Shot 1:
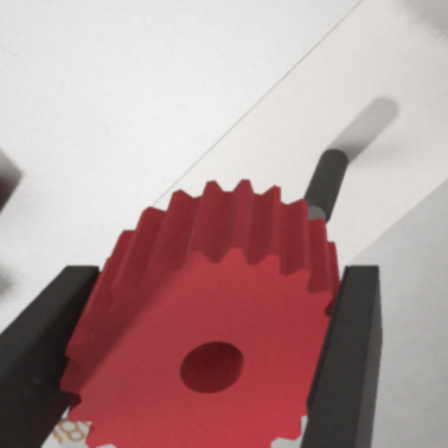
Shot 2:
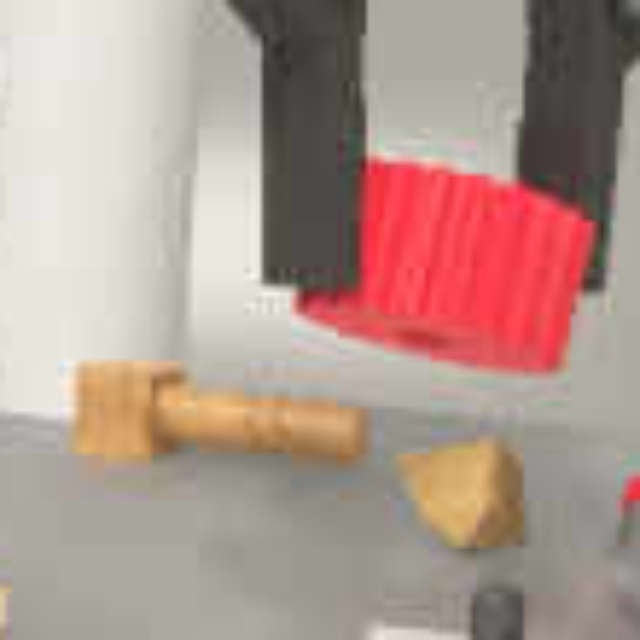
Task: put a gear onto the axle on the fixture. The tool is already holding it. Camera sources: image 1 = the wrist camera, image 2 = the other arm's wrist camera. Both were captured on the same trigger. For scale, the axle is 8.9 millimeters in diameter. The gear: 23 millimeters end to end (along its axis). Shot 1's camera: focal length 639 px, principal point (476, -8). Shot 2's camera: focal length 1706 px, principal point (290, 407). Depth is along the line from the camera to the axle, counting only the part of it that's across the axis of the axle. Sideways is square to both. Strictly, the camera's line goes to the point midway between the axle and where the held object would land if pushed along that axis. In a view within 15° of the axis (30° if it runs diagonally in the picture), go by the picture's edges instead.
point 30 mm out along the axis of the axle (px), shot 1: (280, 305)
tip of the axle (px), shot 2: (499, 587)
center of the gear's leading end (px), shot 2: (425, 339)
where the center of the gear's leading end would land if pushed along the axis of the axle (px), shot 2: (408, 570)
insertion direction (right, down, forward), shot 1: [0.00, -0.32, 0.95]
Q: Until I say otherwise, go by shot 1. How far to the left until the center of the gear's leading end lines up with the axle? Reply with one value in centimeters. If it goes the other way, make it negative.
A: -1.25
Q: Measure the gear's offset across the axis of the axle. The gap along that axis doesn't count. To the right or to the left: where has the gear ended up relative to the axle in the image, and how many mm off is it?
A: To the left, 12.5 mm
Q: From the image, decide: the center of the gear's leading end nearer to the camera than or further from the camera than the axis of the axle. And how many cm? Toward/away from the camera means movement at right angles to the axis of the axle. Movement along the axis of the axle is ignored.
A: 1.00 cm nearer
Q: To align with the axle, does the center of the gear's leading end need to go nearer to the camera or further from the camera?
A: further
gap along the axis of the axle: 3.82 cm
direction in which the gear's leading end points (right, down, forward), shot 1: [-0.27, -0.22, 0.94]
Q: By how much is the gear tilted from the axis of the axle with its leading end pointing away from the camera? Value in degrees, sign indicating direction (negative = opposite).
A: +12
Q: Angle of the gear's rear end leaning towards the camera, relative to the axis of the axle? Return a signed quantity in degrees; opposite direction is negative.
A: +12
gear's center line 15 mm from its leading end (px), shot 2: (446, 249)
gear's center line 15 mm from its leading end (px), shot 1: (217, 333)
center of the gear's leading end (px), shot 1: (225, 280)
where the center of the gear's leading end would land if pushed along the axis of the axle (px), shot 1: (280, 170)
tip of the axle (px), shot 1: (313, 216)
